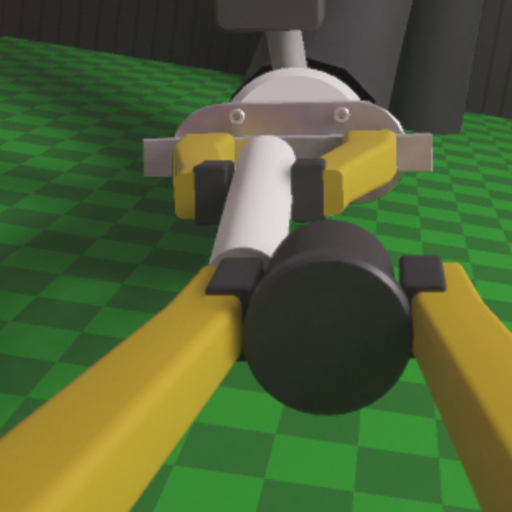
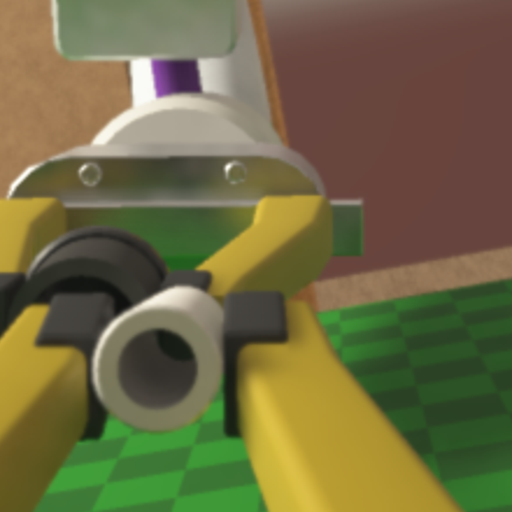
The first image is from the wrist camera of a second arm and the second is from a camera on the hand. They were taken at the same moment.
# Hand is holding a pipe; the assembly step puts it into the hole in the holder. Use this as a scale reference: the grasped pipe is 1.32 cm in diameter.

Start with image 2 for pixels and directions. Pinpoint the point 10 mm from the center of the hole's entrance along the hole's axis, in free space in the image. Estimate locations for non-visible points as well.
(73,347)
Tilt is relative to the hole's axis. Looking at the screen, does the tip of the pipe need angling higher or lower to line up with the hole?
Higher
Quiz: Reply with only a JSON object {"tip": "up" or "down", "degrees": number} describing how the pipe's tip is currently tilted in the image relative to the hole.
{"tip": "down", "degrees": 8}
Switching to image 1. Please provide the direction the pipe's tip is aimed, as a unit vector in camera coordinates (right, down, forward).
[0.08, 0.33, -0.94]
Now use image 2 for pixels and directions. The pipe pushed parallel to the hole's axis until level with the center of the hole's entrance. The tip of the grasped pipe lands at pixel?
(183,330)
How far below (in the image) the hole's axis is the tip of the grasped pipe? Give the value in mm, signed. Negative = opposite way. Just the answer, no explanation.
0
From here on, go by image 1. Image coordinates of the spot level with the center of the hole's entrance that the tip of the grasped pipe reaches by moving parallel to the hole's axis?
(243,284)
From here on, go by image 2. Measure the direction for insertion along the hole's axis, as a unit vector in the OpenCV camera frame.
[-0.03, -0.03, 1.00]
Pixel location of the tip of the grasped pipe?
(183,332)
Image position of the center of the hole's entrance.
(82,332)
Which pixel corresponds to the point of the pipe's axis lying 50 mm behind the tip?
(162,361)
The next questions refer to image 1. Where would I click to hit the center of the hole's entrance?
(330,281)
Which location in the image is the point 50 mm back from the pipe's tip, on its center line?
(264,175)
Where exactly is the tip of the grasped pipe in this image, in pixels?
(244,281)
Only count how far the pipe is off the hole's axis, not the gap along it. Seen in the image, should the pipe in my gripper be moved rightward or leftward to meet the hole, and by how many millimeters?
Rightward, 15 mm
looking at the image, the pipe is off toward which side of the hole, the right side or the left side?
the left side
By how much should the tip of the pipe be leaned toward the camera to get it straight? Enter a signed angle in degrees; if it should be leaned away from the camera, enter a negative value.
8°
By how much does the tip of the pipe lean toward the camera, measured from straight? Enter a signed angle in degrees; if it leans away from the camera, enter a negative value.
-8°
